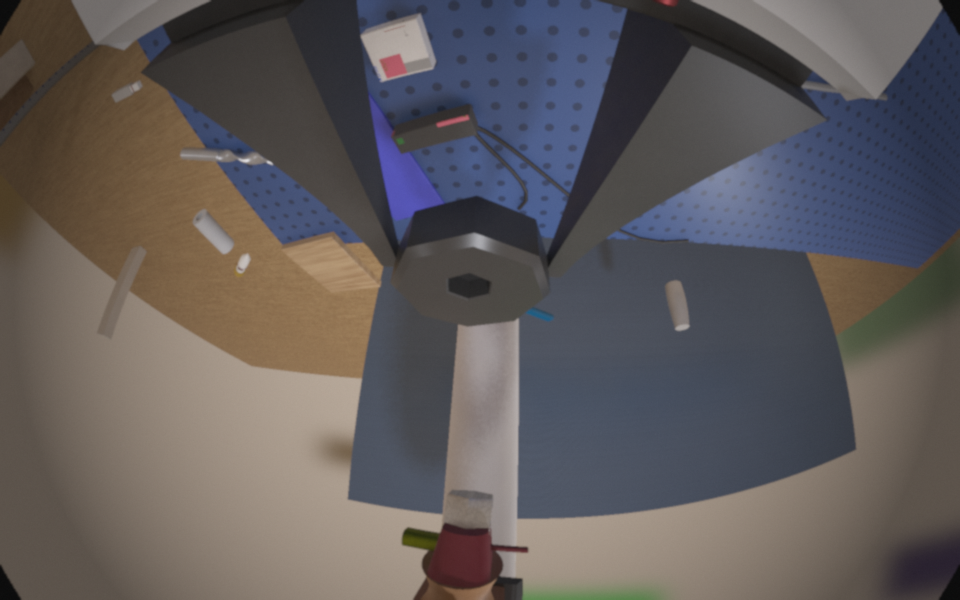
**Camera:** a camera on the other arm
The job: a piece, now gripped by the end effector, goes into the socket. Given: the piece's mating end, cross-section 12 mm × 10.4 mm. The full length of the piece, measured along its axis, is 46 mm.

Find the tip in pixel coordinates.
[471, 494]
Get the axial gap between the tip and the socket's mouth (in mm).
56.3
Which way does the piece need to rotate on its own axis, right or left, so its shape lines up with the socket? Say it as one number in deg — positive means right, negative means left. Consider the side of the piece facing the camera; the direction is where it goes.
7
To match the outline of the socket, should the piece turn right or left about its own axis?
Right
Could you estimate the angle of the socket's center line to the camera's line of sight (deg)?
57
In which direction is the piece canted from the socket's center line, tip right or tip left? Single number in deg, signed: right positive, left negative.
3
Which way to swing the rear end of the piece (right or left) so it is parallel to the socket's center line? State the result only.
Right
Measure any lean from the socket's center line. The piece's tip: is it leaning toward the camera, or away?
toward
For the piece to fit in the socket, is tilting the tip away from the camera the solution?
Yes
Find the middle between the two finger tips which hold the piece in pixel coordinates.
[460, 597]
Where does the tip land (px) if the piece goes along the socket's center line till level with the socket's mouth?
[480, 287]
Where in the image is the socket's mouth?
[468, 287]
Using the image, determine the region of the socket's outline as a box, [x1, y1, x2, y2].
[447, 274, 490, 299]
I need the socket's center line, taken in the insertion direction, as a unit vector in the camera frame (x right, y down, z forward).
[0.04, -0.86, 0.51]
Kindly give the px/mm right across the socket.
3.4
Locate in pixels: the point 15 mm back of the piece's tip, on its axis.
[464, 552]
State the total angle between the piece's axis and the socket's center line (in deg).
9
